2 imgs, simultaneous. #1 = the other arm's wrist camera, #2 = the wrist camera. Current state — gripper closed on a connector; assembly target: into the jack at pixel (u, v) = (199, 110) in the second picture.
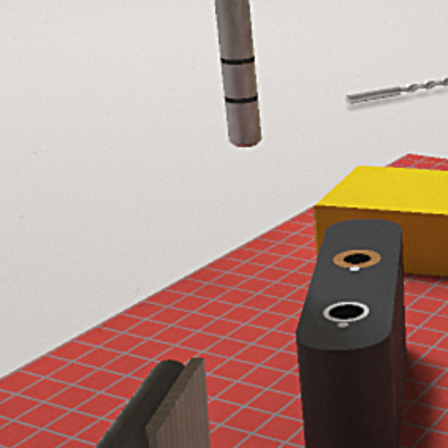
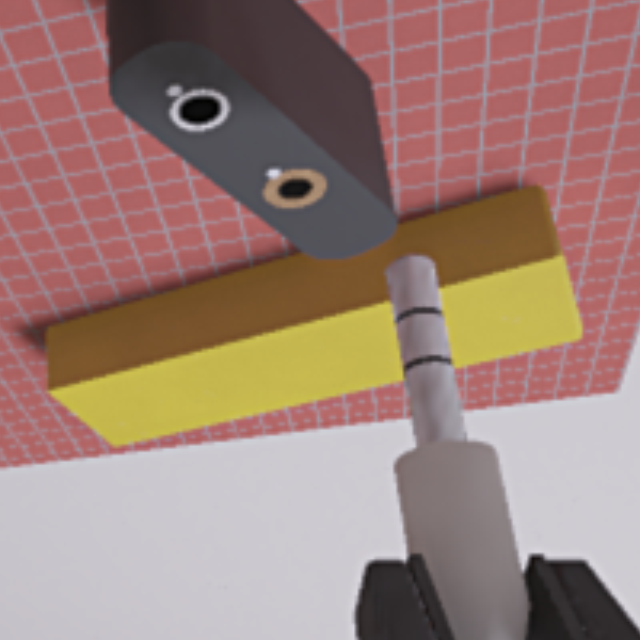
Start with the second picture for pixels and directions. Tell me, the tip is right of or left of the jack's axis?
right
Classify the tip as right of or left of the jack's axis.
right
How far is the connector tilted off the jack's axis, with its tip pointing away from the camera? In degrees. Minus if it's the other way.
0
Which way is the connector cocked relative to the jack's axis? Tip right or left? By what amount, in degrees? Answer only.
0°
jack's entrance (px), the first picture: (346, 311)
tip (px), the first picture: (245, 144)
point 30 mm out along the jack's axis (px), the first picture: (337, 162)
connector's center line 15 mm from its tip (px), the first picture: (238, 69)
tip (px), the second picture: (408, 263)
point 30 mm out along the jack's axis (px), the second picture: (213, 275)
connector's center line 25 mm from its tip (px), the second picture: (438, 425)
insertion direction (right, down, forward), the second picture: [0.00, -0.89, 0.47]
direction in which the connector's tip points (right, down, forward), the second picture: [0.00, -0.89, 0.47]
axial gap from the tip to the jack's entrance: 28 mm
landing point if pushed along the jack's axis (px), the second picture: (380, 109)
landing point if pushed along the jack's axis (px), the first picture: (258, 274)
